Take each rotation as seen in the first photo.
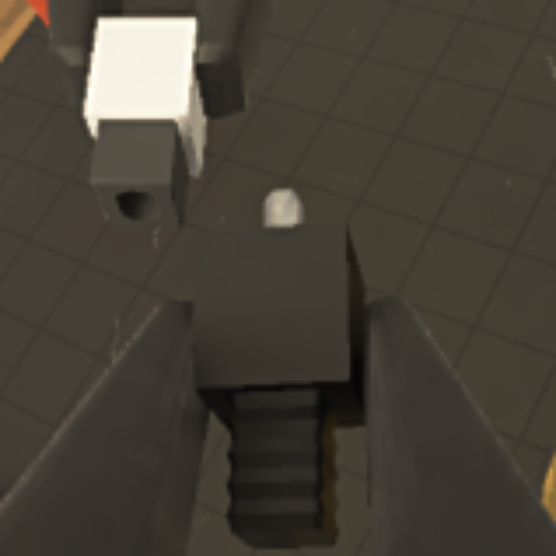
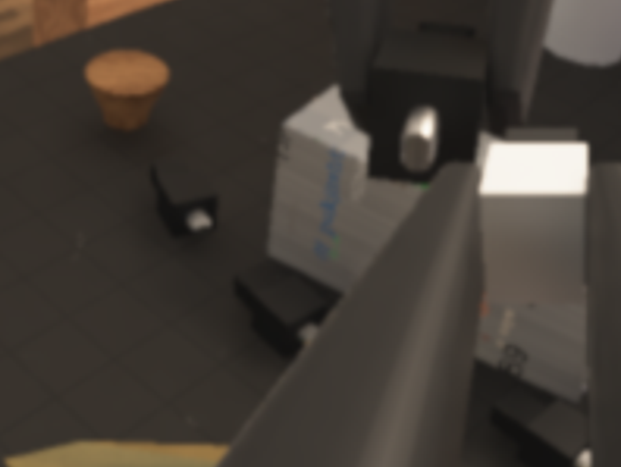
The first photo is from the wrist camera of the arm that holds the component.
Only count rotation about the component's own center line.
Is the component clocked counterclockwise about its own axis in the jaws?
yes
